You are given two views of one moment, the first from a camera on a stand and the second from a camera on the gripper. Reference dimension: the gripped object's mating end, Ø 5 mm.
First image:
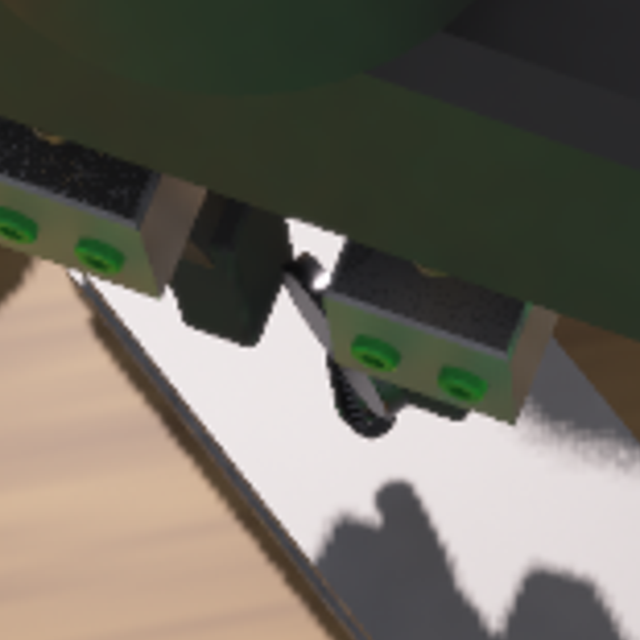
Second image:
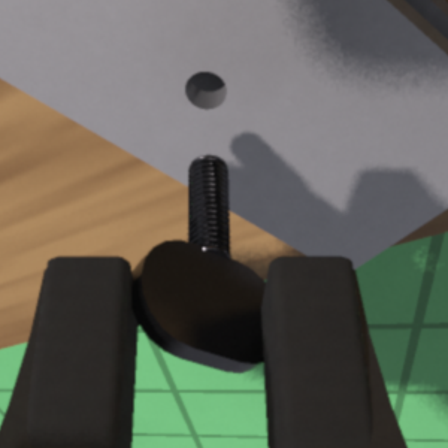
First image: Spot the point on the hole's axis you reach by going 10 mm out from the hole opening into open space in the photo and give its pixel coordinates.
[359, 373]
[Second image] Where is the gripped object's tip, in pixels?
[208, 168]
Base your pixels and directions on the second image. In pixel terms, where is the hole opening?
[205, 91]
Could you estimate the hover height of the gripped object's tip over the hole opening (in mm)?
10.0
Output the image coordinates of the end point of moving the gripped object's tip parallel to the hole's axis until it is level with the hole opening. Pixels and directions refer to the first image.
[371, 448]
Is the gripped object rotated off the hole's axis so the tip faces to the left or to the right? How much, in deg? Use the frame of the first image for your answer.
2 degrees left
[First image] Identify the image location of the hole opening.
[372, 416]
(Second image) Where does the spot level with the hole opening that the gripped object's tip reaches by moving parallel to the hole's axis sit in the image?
[215, 115]
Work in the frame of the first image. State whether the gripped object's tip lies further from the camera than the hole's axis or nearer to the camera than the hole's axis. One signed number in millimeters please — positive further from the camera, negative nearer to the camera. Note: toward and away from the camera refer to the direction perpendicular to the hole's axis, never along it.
-3.6
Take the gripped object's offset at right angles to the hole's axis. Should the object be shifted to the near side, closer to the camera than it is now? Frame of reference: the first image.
No
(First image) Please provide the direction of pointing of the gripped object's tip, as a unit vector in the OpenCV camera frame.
[-0.05, 0.18, 0.98]
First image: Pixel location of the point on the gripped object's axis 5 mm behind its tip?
[355, 389]
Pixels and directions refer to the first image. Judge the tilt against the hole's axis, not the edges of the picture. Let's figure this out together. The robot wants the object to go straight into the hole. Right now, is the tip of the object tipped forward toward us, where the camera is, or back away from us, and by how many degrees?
Back away from us, 7 degrees.
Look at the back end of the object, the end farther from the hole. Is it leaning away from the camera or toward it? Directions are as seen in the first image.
Toward it
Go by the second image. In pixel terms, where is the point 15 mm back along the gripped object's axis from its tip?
[209, 270]
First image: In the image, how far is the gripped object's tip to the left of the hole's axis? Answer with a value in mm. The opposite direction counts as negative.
1.0
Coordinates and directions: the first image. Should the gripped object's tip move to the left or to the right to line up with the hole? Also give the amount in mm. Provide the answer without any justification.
1.0 mm right
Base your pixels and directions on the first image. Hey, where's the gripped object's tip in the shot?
[359, 406]
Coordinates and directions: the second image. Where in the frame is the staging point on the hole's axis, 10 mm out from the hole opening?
[197, 144]
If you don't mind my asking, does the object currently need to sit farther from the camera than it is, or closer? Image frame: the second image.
closer
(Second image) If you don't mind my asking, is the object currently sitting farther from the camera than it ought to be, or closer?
farther
